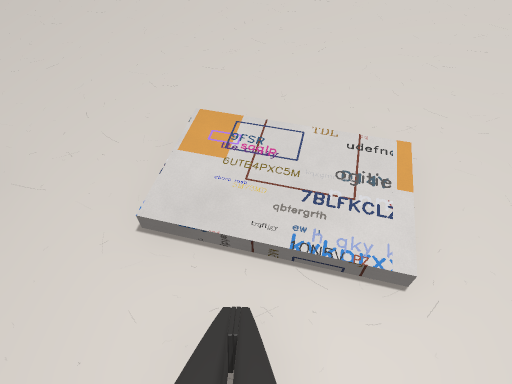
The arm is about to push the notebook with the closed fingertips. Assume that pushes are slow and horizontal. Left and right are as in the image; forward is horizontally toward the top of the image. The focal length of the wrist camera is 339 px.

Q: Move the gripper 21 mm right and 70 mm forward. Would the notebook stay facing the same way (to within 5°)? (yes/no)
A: yes
